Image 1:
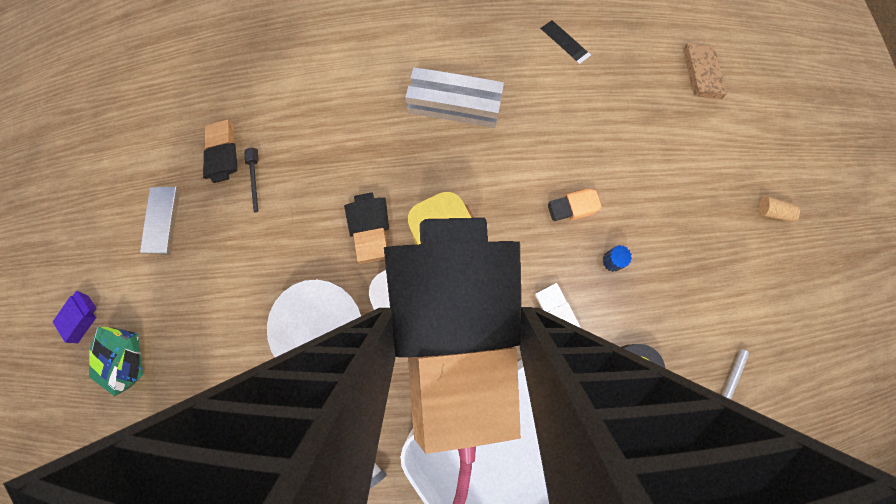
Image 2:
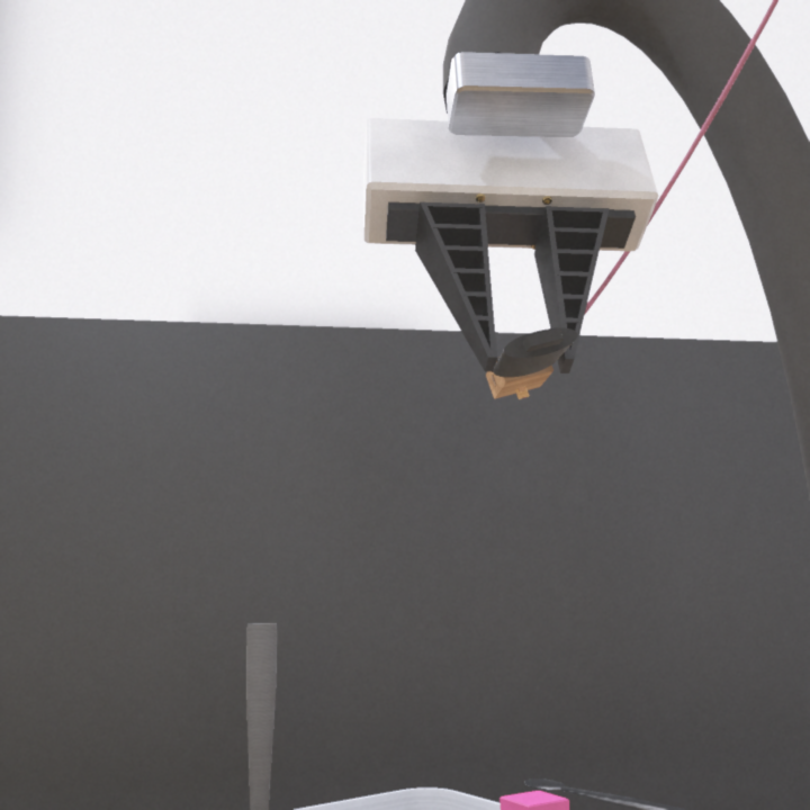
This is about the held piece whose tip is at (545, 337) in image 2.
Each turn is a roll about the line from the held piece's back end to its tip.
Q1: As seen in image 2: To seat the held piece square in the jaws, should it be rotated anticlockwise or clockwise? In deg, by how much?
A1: 17.1 deg clockwise
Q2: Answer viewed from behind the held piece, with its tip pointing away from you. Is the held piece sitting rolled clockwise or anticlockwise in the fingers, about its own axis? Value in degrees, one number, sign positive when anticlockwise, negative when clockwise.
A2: -17.1
